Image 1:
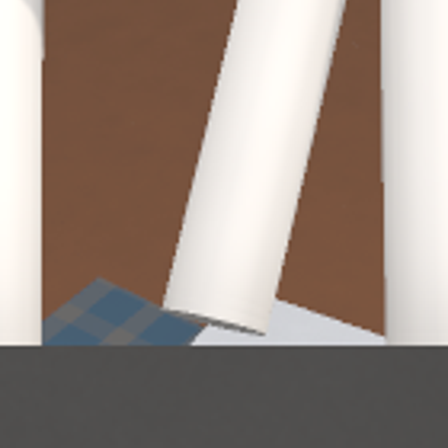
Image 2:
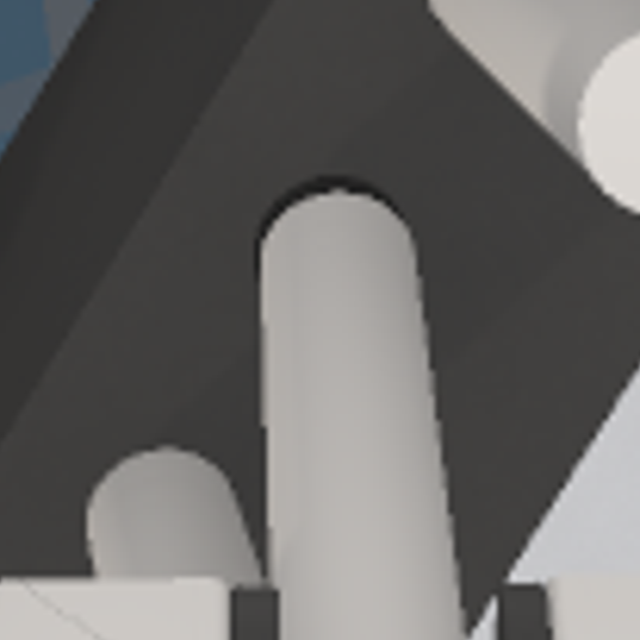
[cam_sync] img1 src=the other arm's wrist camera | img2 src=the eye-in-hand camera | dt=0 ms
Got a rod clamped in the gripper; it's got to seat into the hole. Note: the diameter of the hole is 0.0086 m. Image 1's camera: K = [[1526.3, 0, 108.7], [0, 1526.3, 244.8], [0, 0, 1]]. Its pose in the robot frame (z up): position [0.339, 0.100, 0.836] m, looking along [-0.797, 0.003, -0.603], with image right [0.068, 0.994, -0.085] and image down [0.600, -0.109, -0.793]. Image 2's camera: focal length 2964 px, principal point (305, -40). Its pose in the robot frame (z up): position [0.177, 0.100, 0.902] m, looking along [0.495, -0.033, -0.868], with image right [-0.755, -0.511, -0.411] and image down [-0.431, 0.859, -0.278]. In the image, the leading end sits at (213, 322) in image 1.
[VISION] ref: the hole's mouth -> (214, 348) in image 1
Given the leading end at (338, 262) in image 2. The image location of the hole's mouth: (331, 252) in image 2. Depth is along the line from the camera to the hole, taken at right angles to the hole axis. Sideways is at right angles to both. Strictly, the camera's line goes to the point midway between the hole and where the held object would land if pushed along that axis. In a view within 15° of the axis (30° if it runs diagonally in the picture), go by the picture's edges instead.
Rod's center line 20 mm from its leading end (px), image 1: (272, 78)
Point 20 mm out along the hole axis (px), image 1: (212, 95)
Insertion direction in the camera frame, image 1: [0.00, 1.00, -0.09]
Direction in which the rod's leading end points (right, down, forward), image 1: [-0.24, 0.96, -0.10]
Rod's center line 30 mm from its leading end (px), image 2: (364, 587)
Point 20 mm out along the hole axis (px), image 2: (398, 367)
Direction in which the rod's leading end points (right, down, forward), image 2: [-0.03, -0.38, 0.92]
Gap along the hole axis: 2.1 mm
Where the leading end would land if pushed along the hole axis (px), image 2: (331, 251)
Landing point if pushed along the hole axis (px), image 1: (213, 348)
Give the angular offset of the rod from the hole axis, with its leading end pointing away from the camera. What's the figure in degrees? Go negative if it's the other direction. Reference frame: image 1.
-1.7
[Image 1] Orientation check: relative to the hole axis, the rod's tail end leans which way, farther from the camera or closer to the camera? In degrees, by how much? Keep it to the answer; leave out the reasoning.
Farther, 1.7 degrees
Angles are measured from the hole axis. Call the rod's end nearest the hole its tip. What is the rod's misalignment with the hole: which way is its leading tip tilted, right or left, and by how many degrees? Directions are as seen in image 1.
Left, 13.9 degrees
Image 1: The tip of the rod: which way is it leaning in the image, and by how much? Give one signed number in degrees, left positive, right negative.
13.9°
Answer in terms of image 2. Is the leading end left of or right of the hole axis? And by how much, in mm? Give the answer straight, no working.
0.0 mm
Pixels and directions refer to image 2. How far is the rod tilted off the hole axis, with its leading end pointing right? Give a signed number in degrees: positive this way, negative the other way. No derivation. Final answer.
+11.9
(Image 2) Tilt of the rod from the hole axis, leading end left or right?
Right
